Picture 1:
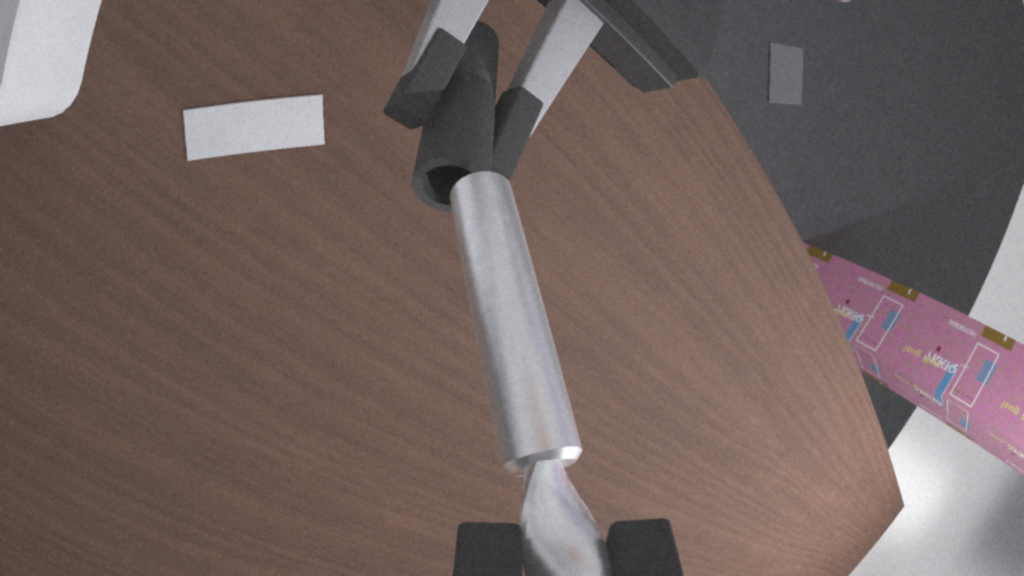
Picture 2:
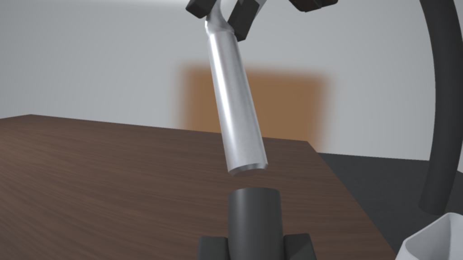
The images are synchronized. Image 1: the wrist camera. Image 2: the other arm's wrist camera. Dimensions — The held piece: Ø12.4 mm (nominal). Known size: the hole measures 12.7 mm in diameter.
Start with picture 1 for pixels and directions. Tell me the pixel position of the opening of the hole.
(450, 186)
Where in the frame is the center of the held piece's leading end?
(479, 189)
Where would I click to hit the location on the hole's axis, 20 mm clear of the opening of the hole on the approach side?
(442, 261)
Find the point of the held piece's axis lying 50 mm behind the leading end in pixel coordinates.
(535, 430)
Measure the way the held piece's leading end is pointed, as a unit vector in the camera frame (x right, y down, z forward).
[-0.20, -0.83, 0.51]
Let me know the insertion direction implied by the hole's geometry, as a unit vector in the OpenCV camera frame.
[0.01, -0.84, 0.54]
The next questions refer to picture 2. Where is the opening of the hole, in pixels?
(254, 195)
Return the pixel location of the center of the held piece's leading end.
(249, 173)
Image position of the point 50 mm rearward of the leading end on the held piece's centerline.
(223, 50)
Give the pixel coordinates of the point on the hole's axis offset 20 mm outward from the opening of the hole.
(251, 141)
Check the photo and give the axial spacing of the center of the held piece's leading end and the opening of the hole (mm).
4.9 mm
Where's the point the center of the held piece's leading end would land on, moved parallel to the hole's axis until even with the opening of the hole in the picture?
(249, 188)
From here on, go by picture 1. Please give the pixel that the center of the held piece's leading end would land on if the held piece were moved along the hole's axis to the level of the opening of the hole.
(481, 172)
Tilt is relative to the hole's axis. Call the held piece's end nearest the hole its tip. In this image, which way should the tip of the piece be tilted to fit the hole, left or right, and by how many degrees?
Right, 12 degrees
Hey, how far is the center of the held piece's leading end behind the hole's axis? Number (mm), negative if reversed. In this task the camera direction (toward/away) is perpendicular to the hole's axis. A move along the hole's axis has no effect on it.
-5.1
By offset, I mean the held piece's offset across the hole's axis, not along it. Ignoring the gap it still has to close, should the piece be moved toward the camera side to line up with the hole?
No
